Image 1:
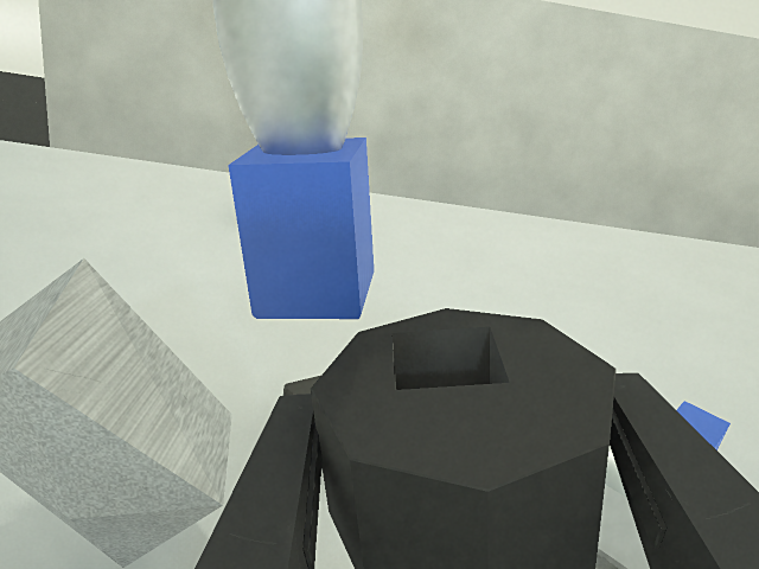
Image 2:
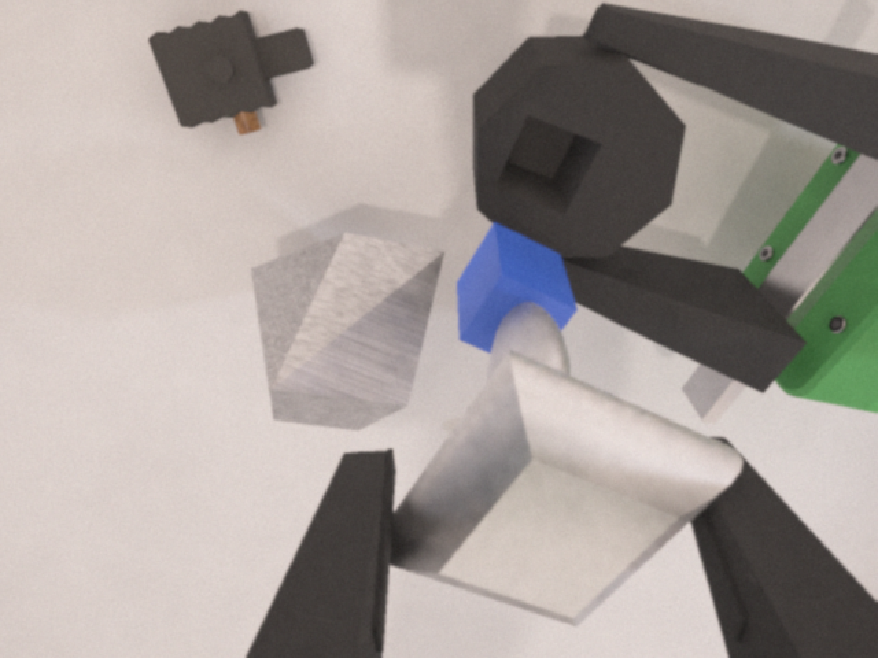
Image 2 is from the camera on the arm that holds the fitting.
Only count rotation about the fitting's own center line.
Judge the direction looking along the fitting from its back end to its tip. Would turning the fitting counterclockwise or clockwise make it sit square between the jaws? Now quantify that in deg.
Counterclockwise, 31°
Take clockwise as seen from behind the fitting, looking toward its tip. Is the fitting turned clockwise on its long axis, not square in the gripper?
Yes
